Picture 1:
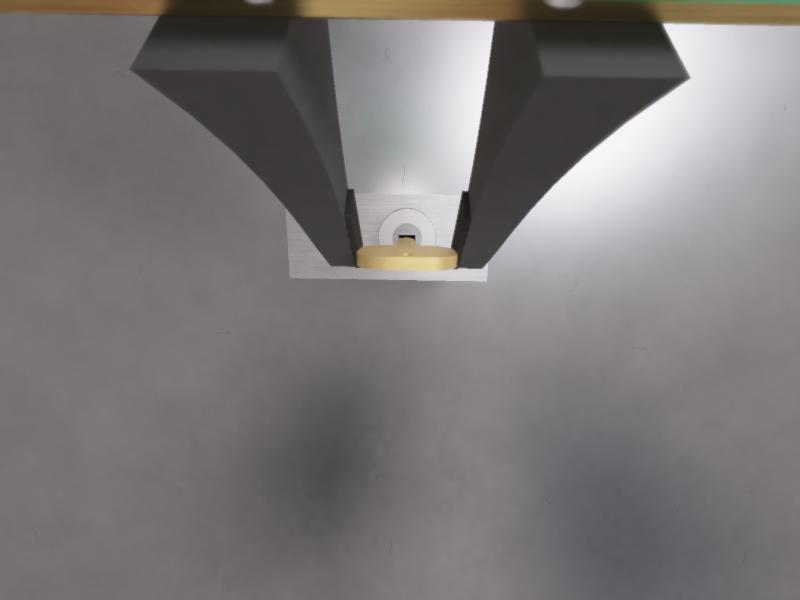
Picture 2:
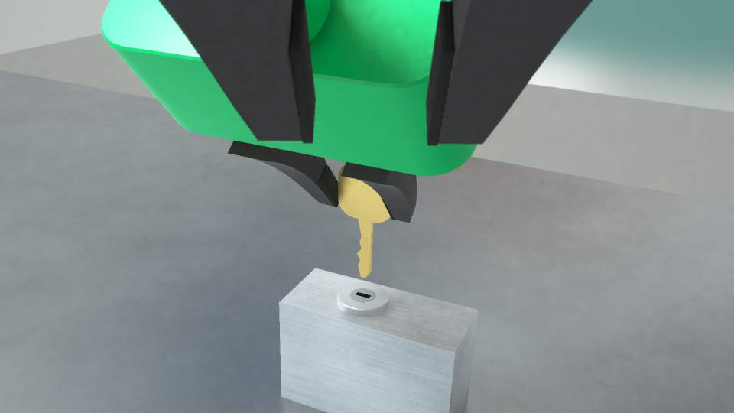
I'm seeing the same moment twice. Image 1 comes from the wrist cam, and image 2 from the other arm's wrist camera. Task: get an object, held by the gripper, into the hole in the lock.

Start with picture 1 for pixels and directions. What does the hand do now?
It's lined up and straight, so guide it straight in.

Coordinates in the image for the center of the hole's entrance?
[407, 238]

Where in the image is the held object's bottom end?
[407, 240]

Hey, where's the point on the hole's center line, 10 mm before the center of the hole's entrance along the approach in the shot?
[407, 240]

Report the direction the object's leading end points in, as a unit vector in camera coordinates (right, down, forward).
[0.01, -0.25, 0.97]

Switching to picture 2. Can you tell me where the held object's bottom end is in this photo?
[363, 276]

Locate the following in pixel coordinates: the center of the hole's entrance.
[363, 295]

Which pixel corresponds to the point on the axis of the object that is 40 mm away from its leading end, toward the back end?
[366, 201]

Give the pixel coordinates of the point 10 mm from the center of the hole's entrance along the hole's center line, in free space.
[363, 277]

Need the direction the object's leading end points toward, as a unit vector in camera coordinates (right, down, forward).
[-0.03, 0.91, 0.41]

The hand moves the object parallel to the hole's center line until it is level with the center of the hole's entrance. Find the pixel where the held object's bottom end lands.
[363, 295]

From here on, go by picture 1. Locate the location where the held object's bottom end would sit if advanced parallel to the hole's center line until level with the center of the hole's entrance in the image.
[407, 238]

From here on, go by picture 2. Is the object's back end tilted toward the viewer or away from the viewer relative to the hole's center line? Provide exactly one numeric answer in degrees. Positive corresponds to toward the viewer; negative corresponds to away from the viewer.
0
